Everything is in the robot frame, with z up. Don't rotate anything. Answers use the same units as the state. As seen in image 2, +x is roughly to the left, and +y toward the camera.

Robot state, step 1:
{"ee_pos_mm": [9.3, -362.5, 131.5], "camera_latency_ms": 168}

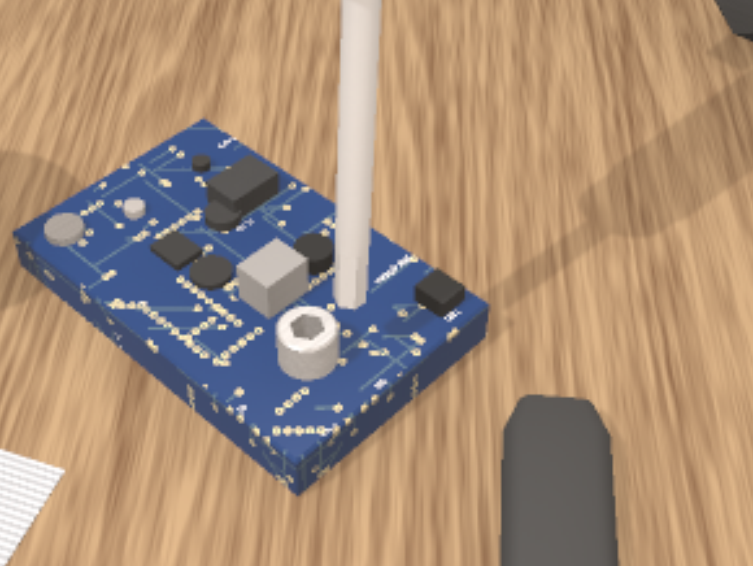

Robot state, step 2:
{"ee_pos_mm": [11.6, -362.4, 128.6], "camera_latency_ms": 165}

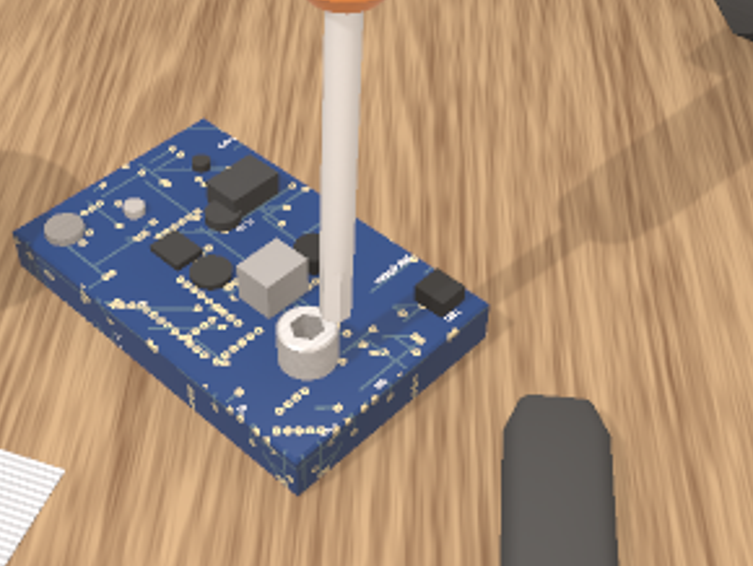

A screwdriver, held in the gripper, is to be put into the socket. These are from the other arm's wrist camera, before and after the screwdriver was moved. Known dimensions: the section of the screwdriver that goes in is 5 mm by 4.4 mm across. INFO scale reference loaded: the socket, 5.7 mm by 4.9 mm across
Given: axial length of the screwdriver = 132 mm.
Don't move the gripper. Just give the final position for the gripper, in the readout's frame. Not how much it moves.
[11.6, -362.4, 128.6]
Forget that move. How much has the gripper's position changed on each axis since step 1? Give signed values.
[2.3, 0.1, -2.9]
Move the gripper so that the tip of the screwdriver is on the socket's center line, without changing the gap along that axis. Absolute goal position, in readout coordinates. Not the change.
[15.9, -362.4, 128.6]
